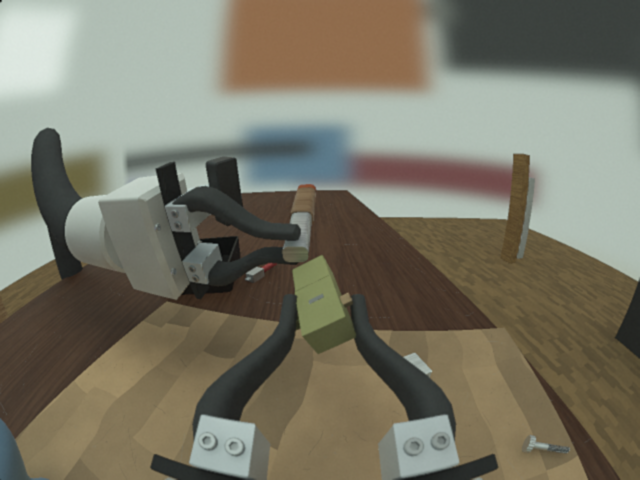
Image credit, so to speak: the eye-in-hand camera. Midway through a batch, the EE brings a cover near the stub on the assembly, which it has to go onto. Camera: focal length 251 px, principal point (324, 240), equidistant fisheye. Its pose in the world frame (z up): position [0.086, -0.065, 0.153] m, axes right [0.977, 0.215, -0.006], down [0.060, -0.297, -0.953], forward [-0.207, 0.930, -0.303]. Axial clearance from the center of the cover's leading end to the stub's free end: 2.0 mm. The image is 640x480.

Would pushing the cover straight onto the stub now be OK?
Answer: No. Tilt the cover's tail end 9.8° to the left and 6.2° further from the camera, pivoting on its leading end. Turn it 24.0° clockwise, as seen from its tail end. Shift the cover 11 mm to the left and 9 mm nearer to the camera. Then slide it straight on.
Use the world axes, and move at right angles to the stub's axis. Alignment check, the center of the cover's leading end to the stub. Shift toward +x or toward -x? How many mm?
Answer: 9 mm -x
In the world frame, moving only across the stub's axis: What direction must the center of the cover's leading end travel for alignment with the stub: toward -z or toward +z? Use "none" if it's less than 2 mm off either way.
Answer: +z
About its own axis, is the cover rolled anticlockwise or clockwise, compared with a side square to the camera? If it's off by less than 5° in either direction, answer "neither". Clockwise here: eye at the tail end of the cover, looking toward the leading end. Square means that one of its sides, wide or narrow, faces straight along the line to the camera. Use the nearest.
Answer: anticlockwise
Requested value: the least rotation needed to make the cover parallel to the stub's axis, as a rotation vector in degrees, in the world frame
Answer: [4, 3, -10]
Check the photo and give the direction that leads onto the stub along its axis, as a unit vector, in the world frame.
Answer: [-0.21, 0.95, 0.23]
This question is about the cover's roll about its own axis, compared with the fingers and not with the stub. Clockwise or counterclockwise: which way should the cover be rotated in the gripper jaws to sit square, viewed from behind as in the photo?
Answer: Clockwise
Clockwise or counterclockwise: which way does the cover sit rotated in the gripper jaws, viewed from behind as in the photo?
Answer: Counterclockwise
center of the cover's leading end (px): (312, 272)
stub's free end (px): (295, 254)
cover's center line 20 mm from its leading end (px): (318, 293)
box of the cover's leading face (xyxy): [291, 254, 333, 288]
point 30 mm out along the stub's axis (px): (289, 291)
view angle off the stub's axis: 34.4°
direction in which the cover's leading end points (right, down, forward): [-0.19, -0.43, 0.88]
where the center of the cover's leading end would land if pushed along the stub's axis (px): (313, 269)
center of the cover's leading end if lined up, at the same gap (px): (295, 256)
